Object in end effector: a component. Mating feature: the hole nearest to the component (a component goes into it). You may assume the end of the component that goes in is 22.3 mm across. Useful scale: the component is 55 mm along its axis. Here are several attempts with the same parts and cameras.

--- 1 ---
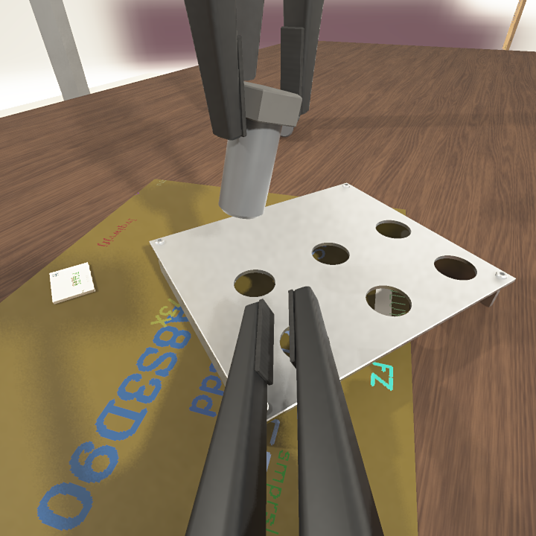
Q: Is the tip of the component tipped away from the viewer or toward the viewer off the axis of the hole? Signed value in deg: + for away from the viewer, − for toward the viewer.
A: -8.2
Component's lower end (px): (240, 211)

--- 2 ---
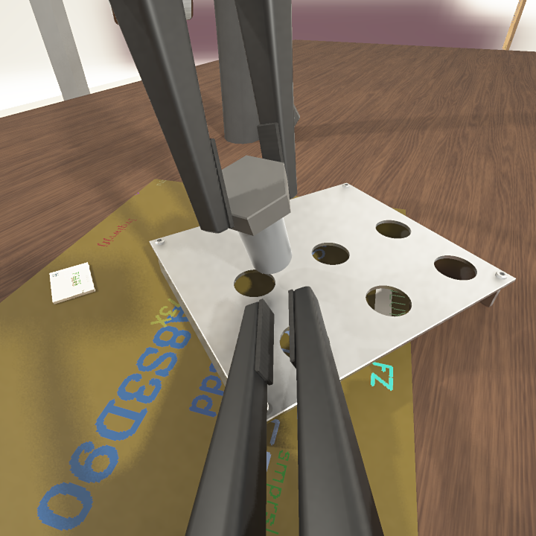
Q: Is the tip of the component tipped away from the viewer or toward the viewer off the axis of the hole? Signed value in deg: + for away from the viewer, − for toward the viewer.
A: 18.6
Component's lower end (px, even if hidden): (272, 258)

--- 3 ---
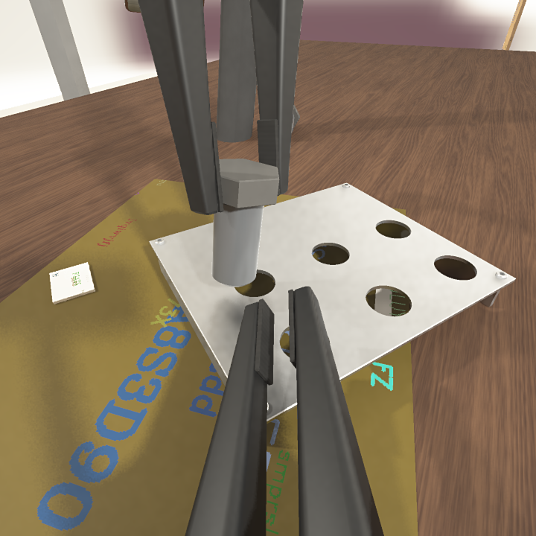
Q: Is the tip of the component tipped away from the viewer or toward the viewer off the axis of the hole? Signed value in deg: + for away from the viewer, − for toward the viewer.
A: -7.7
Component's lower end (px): (233, 276)

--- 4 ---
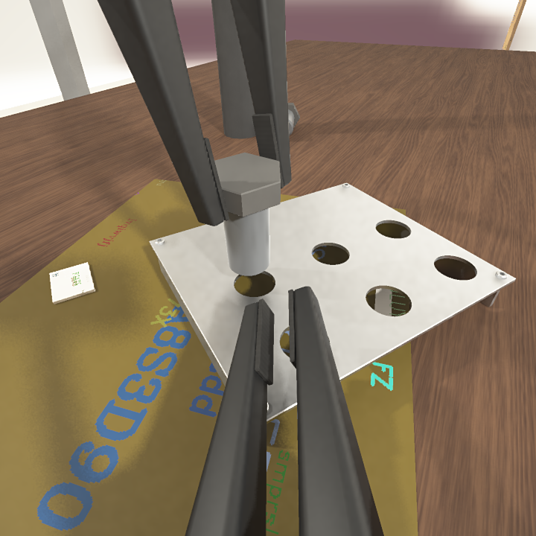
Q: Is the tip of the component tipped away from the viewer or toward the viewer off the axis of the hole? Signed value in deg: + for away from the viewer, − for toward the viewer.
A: 5.1
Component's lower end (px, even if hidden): (249, 263)

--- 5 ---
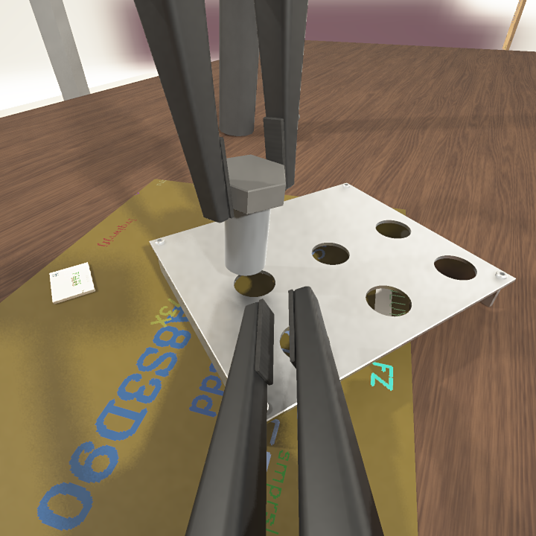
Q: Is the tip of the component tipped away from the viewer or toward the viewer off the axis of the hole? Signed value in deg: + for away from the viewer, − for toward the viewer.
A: 2.6
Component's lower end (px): (244, 264)

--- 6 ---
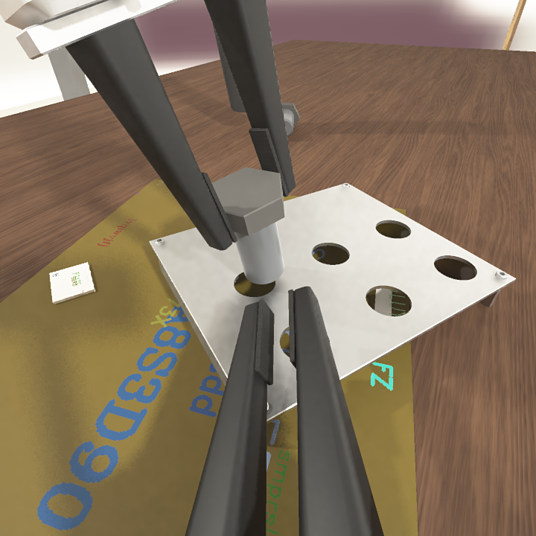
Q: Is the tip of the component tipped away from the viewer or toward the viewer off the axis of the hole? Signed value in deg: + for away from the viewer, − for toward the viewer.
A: 9.2
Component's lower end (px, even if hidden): (264, 270)

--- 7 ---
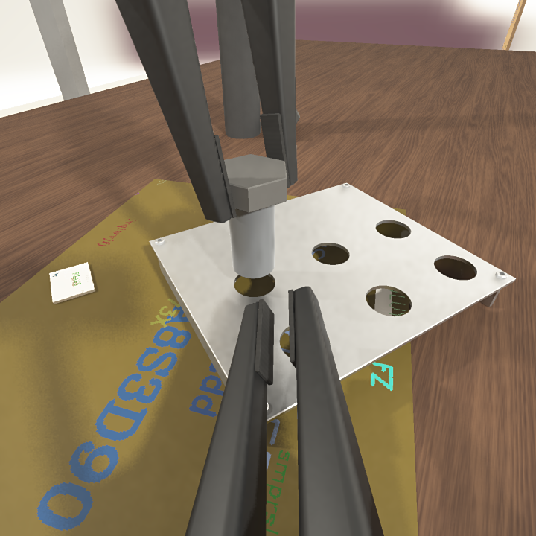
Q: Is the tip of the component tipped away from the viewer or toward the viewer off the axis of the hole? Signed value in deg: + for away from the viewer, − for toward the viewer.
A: 0.0
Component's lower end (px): (253, 267)

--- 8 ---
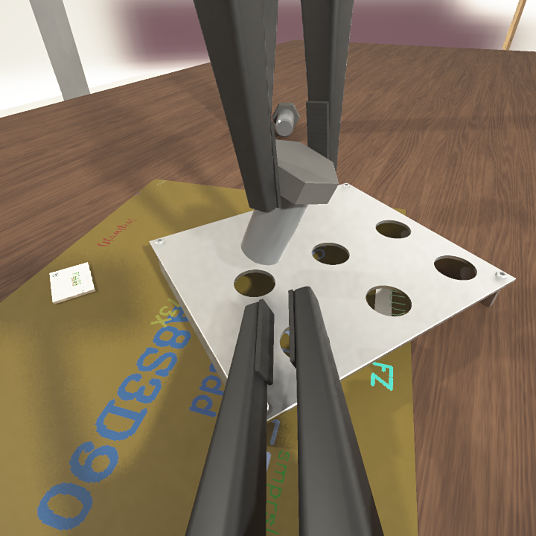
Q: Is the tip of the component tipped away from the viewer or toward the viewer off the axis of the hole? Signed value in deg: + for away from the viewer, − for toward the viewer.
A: 5.6
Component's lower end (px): (259, 252)
